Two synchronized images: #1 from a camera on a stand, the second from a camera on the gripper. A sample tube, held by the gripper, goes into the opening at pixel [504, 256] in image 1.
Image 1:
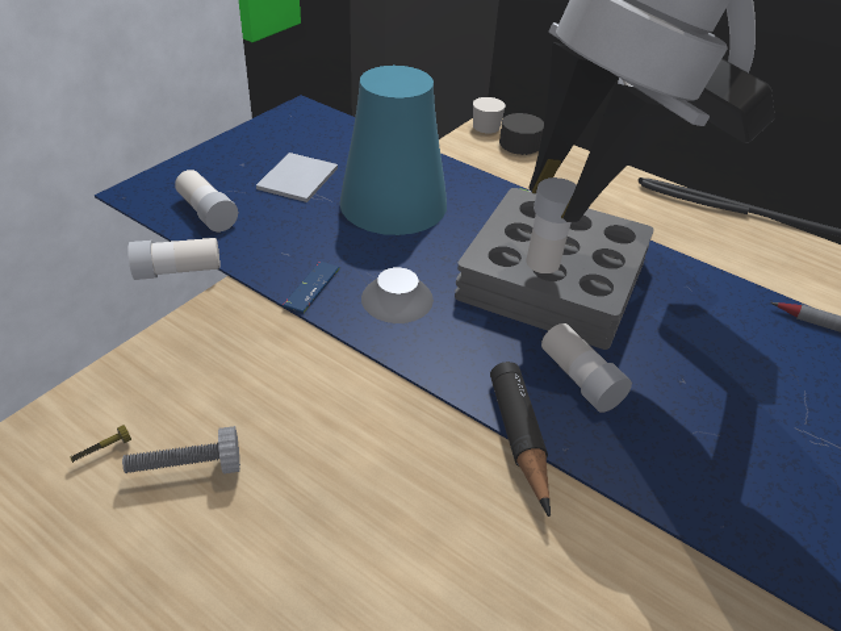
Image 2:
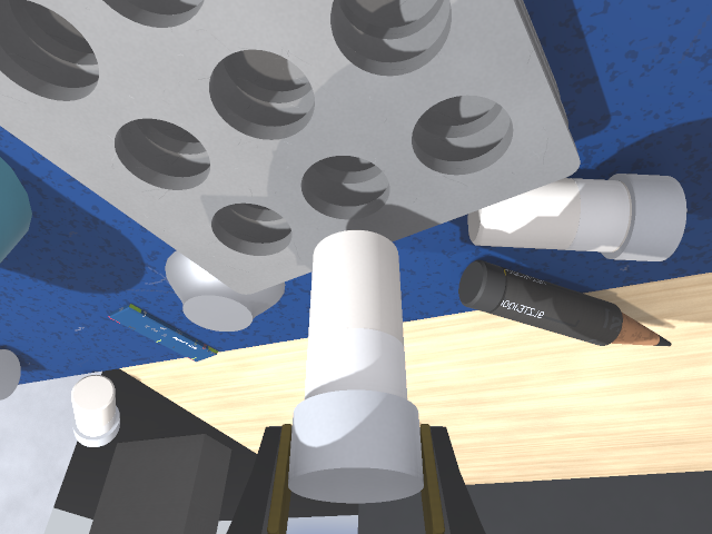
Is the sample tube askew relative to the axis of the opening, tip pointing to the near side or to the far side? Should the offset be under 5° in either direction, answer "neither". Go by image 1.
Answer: neither

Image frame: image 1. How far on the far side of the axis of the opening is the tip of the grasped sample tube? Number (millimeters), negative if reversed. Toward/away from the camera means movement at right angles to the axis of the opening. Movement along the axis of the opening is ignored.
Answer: -17

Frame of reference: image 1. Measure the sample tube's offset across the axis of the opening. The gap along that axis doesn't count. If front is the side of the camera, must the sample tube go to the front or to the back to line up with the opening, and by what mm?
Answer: To the back, 17 mm.

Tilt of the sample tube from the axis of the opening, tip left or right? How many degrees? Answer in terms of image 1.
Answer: 1° left

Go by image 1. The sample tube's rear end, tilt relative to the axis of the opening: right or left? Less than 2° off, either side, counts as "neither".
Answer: neither

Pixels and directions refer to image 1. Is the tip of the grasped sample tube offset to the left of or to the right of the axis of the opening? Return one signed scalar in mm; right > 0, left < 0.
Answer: 25

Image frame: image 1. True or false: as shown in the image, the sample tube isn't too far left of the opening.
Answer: True

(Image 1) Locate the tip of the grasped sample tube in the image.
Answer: [542, 263]

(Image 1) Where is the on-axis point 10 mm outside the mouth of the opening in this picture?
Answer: [506, 244]

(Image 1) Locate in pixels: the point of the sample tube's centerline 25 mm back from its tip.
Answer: [549, 232]

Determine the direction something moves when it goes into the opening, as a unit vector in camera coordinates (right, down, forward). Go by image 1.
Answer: [-0.05, 0.74, 0.67]

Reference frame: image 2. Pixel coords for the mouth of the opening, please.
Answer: [252, 231]

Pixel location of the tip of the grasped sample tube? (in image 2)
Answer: [356, 254]

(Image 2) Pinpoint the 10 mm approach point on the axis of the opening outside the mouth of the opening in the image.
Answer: [246, 259]

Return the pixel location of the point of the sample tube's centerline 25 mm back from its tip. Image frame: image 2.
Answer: [356, 341]

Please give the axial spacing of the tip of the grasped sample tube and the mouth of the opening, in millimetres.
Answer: 12

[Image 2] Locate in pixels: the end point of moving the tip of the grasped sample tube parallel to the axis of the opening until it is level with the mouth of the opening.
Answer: [357, 219]

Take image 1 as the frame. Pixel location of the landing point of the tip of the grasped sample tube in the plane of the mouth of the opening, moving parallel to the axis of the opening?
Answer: [539, 278]
